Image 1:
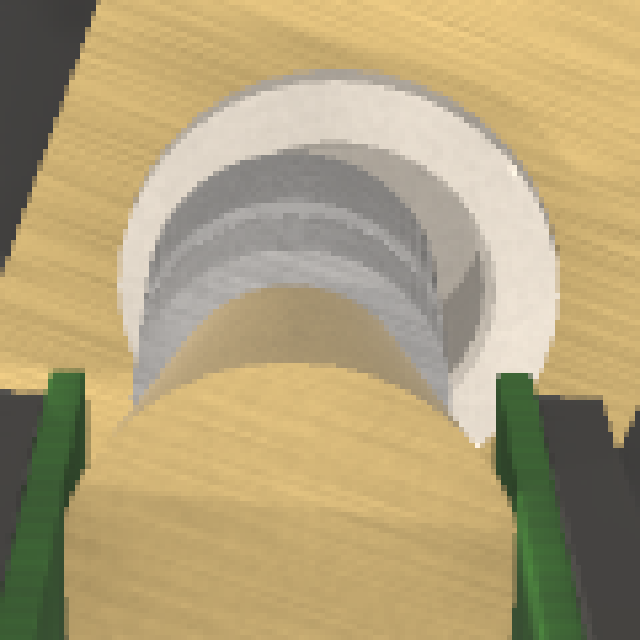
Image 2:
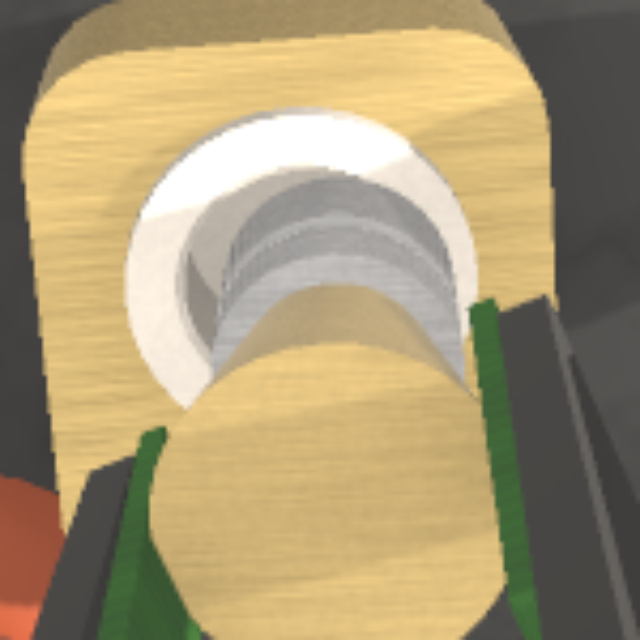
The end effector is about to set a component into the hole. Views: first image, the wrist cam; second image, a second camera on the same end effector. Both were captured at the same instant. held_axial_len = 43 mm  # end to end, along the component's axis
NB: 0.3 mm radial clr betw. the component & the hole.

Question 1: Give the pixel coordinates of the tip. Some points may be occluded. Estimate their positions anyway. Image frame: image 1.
(292, 283)
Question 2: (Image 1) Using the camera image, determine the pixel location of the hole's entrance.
(337, 291)
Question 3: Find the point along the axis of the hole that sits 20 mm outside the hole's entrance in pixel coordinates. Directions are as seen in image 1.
(321, 410)
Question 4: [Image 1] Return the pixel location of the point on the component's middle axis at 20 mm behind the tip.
(291, 402)
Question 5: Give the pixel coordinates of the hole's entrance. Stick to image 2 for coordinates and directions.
(302, 285)
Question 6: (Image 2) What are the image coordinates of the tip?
(338, 282)
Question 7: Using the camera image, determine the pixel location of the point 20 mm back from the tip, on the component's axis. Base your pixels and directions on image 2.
(337, 377)
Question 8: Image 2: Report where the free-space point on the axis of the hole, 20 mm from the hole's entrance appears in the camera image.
(311, 374)
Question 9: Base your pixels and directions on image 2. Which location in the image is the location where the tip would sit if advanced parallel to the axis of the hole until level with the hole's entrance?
(338, 279)
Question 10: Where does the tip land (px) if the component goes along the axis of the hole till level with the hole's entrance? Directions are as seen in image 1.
(293, 279)
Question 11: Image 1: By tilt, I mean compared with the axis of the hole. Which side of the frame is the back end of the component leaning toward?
Right
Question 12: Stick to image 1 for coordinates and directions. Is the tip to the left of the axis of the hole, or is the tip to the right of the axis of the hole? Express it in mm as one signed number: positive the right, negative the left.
-3.2
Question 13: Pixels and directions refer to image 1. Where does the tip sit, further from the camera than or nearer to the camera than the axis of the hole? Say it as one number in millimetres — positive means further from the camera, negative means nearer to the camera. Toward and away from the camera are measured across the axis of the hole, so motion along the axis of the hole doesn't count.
-0.4
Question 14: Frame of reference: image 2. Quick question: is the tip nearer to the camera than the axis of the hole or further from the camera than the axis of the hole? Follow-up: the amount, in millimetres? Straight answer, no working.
Nearer, 0.1 mm
